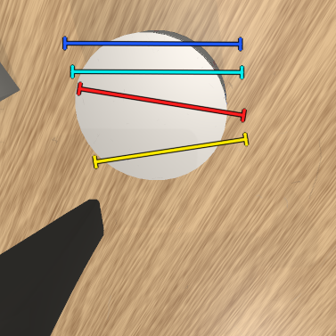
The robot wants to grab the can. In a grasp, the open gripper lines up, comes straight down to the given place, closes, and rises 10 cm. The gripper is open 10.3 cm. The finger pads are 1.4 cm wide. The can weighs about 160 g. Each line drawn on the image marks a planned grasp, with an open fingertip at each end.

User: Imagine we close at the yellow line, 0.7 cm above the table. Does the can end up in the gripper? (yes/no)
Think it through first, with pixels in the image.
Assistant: Open fingertips: [95, 161] and [245, 139]
Way in: clear.
The fingers overlap it by 2.8 cm from their tips.
They meet a corner or a slope.
That's too steep for friction to hold.
Answer: no
